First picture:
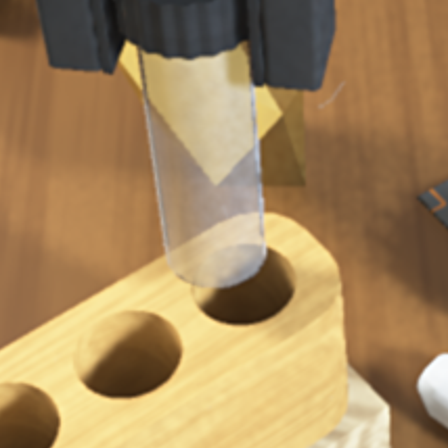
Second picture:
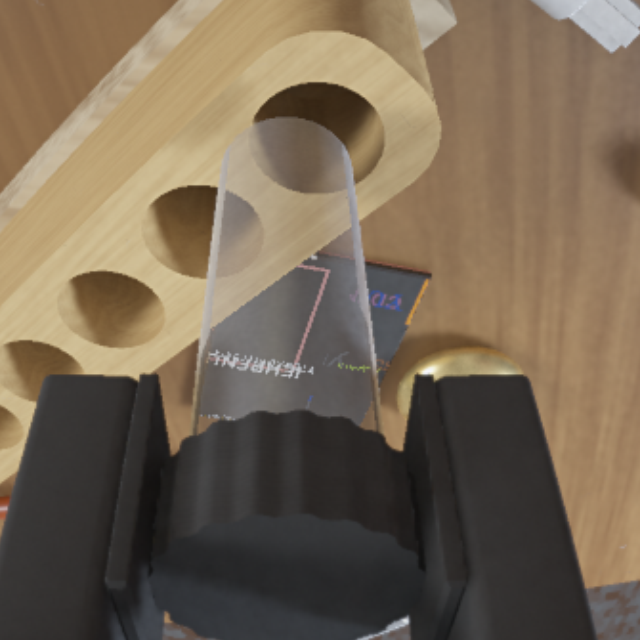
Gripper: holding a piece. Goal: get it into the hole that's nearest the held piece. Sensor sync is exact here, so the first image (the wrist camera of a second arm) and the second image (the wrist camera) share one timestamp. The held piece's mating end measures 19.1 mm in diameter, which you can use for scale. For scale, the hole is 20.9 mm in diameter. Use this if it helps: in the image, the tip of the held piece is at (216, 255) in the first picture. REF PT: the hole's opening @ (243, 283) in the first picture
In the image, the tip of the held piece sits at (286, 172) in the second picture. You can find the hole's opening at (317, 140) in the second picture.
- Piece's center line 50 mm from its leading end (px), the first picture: (194, 49)
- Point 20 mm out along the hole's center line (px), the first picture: (233, 217)
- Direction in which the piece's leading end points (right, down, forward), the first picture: [-0.01, 0.69, 0.73]
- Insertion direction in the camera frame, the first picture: [0.02, 0.62, 0.78]
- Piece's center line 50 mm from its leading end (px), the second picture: (286, 438)
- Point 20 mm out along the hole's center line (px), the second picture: (318, 223)
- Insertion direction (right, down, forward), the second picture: [0.02, -0.71, 0.71]
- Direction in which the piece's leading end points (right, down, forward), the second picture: [0.00, -0.64, 0.77]
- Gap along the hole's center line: 8 mm
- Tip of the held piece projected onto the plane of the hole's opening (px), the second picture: (287, 140)
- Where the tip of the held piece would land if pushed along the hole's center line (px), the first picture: (221, 281)
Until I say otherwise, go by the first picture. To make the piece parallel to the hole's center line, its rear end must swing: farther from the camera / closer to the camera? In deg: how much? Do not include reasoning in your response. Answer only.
Closer, 4 degrees
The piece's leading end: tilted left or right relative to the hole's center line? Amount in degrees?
Left, 3 degrees
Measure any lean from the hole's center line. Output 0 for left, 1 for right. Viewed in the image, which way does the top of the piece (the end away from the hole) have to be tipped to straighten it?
0
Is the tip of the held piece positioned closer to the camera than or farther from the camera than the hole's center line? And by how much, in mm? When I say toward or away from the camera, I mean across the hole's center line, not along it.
Farther, 1 mm
